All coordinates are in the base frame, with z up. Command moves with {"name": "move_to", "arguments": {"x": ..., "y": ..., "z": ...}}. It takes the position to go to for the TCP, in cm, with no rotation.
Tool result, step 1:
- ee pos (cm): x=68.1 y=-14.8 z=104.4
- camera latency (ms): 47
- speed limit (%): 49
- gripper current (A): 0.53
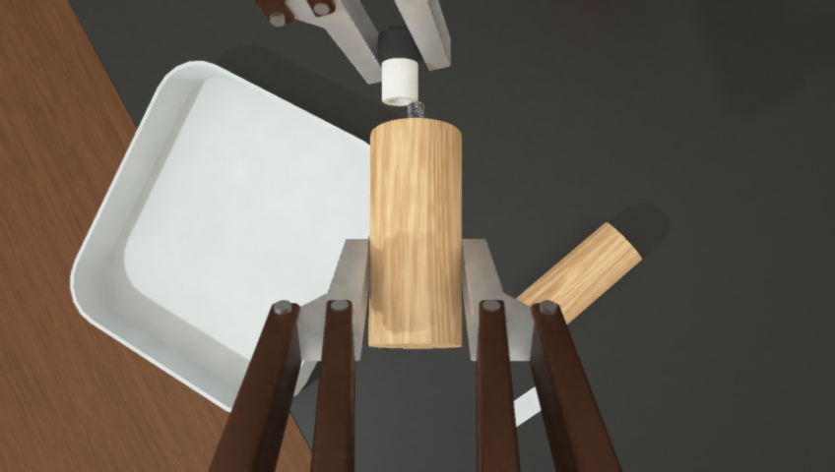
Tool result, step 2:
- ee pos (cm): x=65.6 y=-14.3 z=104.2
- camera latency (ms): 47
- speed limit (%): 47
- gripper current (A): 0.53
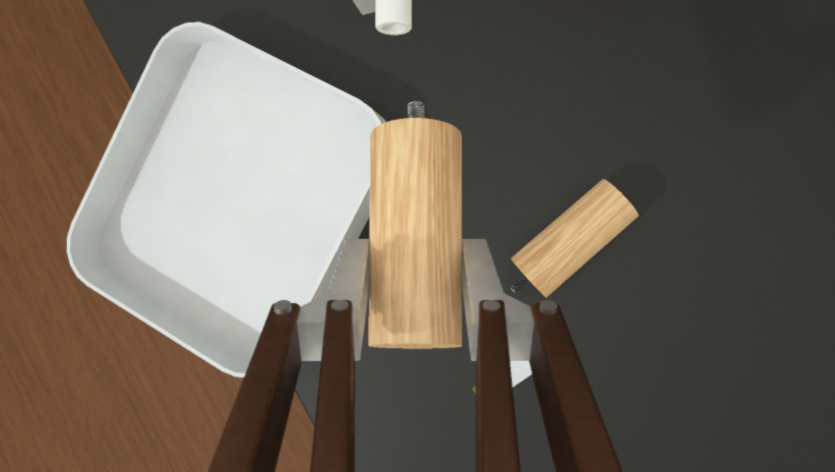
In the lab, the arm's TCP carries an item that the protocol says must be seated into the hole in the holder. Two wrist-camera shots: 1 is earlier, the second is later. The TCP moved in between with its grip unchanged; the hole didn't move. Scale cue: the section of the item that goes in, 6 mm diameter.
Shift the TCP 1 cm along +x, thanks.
{"name": "move_to", "arguments": {"x": 66.6, "y": -14.3, "z": 104.2}}
